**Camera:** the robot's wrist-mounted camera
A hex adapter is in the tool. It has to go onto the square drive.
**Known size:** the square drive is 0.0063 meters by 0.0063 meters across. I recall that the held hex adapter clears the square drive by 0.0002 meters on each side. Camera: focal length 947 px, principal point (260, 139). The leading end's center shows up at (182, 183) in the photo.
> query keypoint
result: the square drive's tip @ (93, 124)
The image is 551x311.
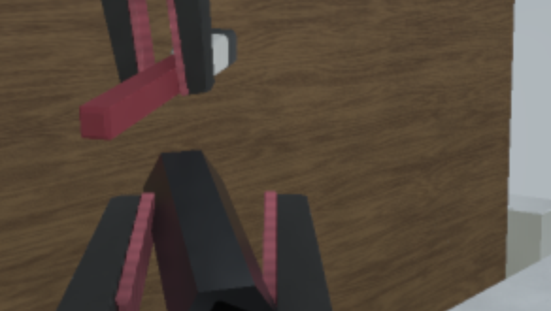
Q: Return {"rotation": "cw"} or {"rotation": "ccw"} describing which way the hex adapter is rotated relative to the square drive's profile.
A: {"rotation": "cw"}
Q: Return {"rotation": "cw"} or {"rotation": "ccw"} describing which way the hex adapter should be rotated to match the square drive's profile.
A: {"rotation": "ccw"}
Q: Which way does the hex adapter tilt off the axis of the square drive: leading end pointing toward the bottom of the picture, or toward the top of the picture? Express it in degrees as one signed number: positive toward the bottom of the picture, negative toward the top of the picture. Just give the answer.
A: -2
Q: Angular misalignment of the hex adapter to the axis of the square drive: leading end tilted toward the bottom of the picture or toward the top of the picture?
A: up
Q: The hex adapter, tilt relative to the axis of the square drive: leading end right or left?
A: left
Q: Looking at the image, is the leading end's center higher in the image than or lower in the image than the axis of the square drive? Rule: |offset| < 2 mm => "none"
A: lower
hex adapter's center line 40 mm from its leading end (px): (218, 297)
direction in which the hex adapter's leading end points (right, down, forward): [-0.19, -0.32, 0.93]
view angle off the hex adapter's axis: 22°
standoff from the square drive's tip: 16 mm
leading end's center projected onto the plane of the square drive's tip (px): (214, 153)
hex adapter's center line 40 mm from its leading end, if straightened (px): (73, 286)
